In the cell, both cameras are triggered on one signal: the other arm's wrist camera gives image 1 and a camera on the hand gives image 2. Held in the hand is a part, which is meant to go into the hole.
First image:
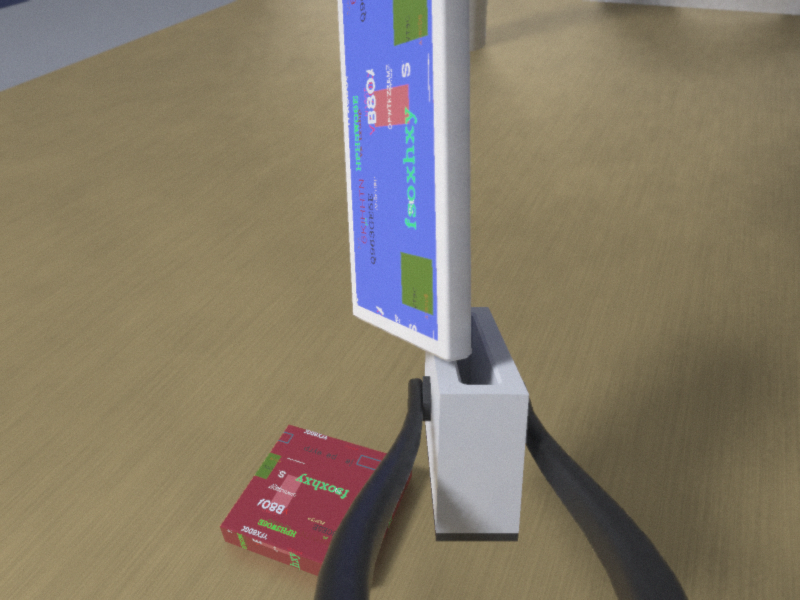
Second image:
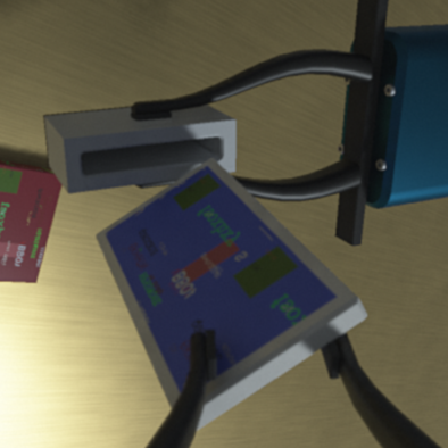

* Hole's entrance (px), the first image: (468, 342)
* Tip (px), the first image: (405, 335)
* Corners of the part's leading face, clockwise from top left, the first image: (357, 317), (372, 315), (466, 357), (448, 362)
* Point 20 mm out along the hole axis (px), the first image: (471, 276)
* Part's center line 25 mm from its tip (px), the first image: (402, 250)
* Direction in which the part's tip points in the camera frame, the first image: [0.03, 0.97, 0.23]
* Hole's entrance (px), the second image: (154, 156)
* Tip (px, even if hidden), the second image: (157, 202)
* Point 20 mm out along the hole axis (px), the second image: (171, 170)
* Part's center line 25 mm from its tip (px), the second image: (175, 227)
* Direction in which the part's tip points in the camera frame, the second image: [-0.29, -0.42, 0.86]
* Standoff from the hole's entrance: 2.2 mm
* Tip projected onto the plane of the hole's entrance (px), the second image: (156, 200)
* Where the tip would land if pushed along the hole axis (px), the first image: (405, 342)
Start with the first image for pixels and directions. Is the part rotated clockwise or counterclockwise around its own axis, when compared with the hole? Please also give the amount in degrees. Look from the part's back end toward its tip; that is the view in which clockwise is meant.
29° counterclockwise
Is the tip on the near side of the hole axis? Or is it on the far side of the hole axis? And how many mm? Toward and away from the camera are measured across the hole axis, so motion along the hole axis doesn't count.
1.5 mm to the near side
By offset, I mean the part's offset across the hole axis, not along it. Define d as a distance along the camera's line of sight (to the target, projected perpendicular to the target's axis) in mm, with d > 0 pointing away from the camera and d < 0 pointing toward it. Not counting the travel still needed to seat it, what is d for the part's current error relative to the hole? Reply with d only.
-1.5
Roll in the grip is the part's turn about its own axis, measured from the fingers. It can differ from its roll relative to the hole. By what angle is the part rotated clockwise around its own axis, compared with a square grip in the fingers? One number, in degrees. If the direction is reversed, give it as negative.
-28
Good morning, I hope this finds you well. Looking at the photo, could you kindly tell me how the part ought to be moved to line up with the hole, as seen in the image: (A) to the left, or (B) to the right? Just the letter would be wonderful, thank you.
B
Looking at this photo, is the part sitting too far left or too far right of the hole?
It's sitting too far left.
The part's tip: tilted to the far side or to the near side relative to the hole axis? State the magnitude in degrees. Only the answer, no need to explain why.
4° to the near side
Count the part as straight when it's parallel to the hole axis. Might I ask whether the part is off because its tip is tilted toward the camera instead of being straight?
Yes
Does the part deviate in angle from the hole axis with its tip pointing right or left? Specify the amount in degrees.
2° right
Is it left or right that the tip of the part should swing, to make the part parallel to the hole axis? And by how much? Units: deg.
2° left
